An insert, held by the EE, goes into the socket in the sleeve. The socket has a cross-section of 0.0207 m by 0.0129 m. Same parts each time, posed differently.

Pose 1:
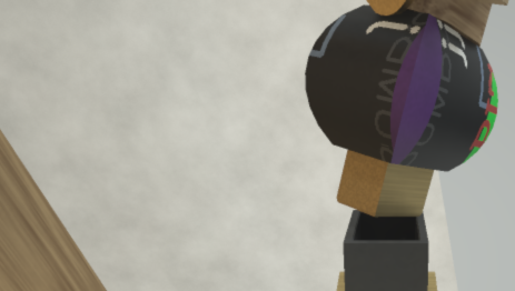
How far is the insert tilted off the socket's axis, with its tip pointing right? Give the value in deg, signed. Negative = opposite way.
-15
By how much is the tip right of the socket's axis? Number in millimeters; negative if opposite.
-1
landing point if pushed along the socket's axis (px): [380, 222]

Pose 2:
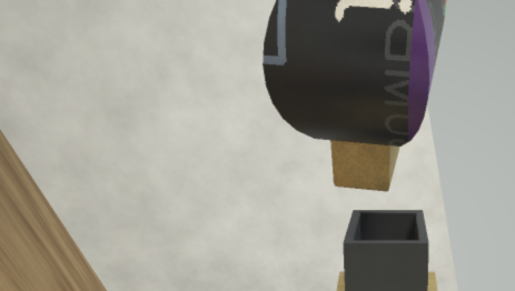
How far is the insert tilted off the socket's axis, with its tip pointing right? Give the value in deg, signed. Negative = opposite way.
-1
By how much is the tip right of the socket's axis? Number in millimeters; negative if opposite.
-3
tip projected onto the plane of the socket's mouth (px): [371, 230]

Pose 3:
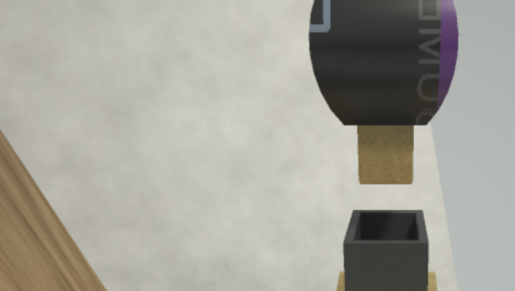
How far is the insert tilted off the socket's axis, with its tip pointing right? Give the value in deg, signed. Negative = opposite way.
0
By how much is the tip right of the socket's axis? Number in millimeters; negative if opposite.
0
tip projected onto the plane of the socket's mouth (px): [387, 224]

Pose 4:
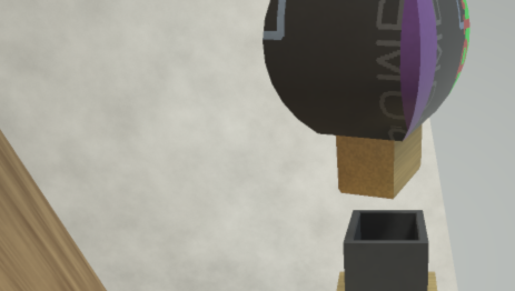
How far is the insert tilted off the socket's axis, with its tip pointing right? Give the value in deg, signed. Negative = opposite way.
0
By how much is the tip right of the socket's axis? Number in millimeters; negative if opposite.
-1
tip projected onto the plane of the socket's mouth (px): [383, 237]

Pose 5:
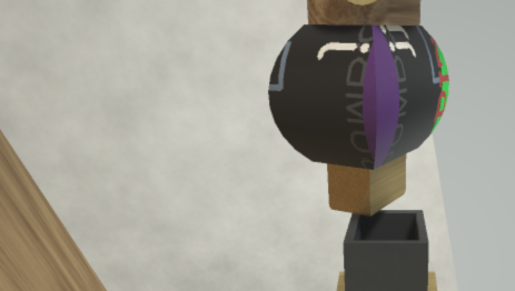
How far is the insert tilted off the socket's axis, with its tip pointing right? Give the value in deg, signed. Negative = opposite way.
0
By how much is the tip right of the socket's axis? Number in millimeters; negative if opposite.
-4
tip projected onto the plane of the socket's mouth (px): [369, 211]

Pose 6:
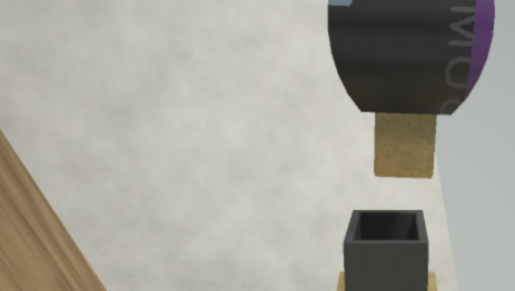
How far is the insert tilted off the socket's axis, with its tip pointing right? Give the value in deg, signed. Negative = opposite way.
-2
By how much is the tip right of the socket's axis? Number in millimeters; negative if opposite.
3
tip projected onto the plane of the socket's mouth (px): [402, 235]
